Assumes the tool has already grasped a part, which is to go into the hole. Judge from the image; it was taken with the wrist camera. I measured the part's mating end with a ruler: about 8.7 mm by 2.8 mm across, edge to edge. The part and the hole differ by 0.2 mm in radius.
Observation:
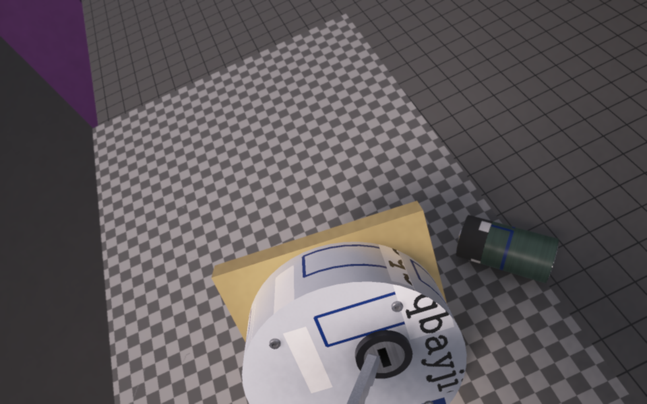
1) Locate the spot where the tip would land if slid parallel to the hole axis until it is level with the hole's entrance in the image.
(367, 324)
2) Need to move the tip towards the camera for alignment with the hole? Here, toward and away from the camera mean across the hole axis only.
No
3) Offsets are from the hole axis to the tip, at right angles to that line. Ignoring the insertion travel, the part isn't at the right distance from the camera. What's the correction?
Move it farther from the camera.
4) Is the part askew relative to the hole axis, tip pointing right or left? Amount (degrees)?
Right, 28°
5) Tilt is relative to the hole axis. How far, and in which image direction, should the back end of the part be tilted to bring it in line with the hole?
28° to the right
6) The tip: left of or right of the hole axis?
Left
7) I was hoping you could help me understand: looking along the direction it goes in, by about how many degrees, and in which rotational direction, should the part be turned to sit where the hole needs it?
15° counterclockwise
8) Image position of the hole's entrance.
(384, 357)
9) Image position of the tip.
(375, 357)
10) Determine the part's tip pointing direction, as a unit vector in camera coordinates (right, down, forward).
[0.39, -0.47, 0.79]
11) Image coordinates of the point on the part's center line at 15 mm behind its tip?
(359, 397)
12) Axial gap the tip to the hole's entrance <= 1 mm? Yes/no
No
